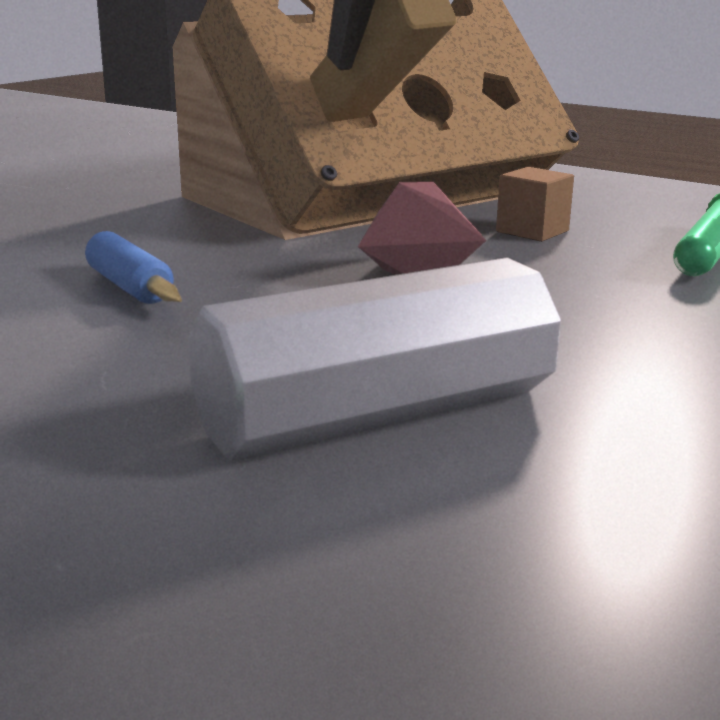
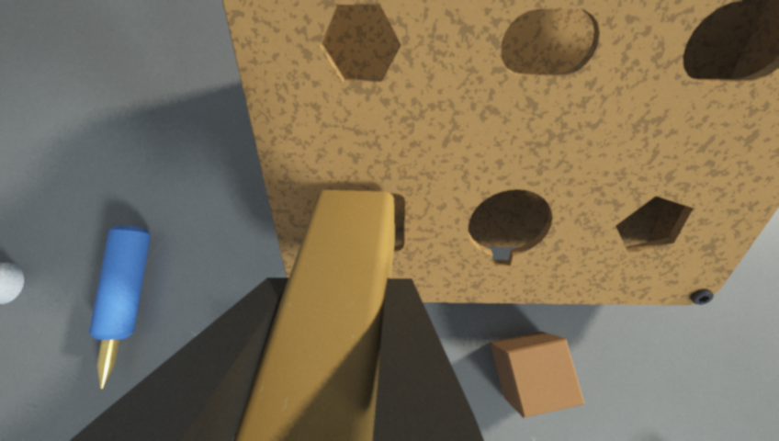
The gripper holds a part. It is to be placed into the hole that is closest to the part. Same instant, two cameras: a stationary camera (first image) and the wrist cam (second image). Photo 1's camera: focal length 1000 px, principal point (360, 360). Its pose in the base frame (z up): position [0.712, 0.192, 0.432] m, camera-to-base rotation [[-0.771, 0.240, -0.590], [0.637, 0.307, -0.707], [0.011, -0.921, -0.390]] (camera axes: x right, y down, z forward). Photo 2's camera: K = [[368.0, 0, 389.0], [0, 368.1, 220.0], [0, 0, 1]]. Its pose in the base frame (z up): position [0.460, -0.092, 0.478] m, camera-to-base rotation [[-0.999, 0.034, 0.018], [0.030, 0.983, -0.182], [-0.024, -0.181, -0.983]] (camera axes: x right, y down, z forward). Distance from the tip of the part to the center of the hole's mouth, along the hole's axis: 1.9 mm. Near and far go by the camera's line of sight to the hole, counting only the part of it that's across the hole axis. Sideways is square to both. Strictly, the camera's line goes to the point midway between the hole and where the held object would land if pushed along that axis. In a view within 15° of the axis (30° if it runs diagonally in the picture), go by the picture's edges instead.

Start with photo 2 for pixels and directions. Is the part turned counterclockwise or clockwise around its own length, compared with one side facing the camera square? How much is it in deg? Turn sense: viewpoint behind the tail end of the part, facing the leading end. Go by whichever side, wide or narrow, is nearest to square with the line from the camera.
13° counterclockwise

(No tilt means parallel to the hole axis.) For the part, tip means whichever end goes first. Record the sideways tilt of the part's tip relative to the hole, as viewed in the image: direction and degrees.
Right, 2°

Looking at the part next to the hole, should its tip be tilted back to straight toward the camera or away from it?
Its tip should be tilted back away from the camera.

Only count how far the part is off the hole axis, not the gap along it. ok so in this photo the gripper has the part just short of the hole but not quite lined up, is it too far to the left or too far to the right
too far to the left
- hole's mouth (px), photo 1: (347, 106)
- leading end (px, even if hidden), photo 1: (339, 96)
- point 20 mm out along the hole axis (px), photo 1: (370, 72)
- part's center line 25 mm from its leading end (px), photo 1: (369, 61)
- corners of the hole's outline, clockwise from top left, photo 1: (313, 86), (357, 82), (379, 126), (336, 131)
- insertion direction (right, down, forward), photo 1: [-0.44, 0.42, 0.79]
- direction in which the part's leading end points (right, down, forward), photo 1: [-0.45, 0.28, 0.85]
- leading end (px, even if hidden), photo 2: (358, 217)
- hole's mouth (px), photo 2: (369, 223)
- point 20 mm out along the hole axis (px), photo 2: (363, 271)
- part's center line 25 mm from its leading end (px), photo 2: (343, 290)
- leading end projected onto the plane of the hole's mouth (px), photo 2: (358, 213)
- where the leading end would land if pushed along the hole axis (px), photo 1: (337, 99)

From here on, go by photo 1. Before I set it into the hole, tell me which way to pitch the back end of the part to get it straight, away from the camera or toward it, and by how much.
Away from the camera by 8°
